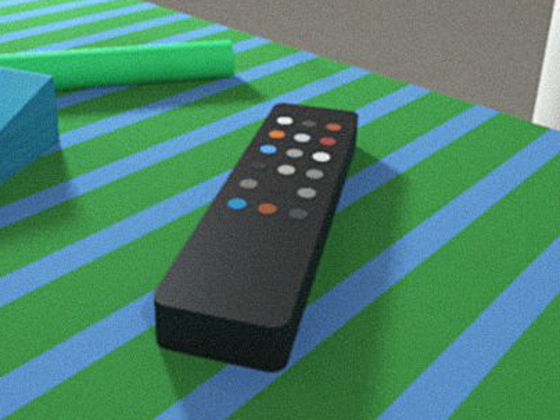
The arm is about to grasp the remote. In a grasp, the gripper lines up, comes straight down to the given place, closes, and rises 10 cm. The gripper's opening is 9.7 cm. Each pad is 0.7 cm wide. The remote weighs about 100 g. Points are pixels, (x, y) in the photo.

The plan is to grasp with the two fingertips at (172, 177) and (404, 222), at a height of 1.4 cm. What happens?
It's held firmly, and lifts cleanly.
